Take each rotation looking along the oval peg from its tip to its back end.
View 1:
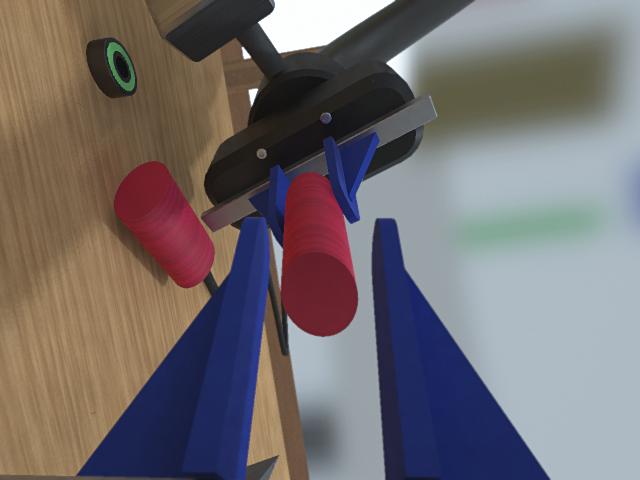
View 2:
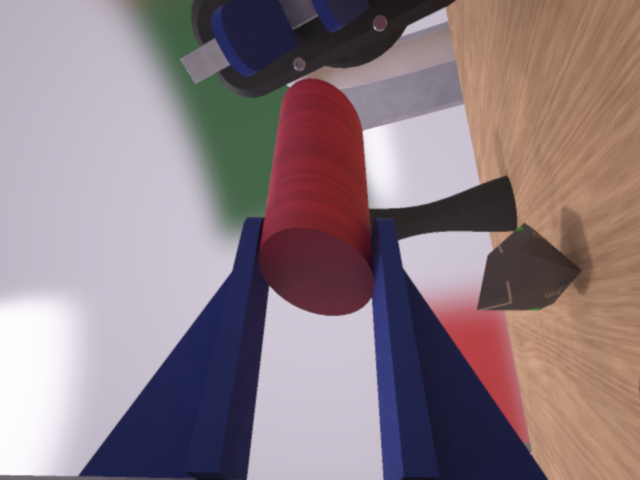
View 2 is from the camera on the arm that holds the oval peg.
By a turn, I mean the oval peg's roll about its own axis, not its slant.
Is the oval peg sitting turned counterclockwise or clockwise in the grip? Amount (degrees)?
clockwise, 20°
